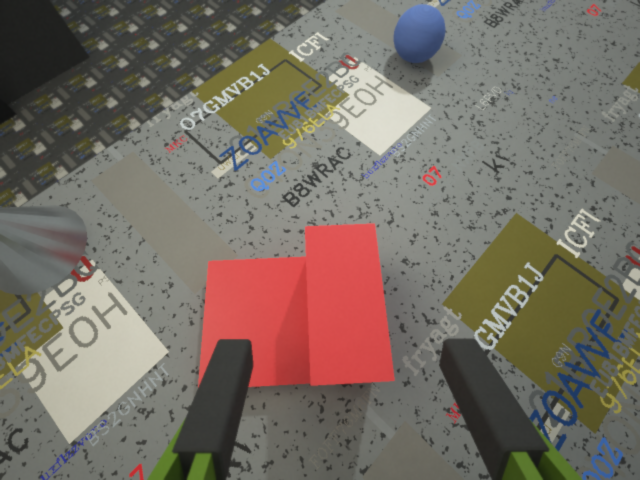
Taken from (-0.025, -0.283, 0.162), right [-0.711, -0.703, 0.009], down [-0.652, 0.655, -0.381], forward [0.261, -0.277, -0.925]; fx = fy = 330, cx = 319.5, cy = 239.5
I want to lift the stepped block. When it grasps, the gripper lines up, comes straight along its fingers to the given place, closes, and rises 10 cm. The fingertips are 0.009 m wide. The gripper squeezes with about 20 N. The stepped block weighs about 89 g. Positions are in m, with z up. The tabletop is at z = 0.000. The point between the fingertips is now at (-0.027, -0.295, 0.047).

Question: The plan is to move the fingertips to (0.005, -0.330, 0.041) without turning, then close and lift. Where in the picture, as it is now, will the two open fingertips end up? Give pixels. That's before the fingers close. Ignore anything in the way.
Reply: (268, 229) and (423, 230)

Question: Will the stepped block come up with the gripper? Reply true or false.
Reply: true
